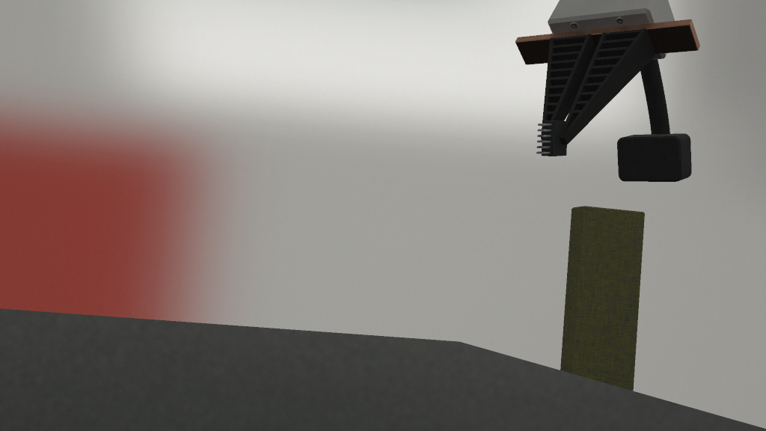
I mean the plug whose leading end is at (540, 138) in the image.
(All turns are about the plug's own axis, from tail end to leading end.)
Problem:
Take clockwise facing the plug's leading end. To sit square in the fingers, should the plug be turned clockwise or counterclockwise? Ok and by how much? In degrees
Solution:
counterclockwise, 4°
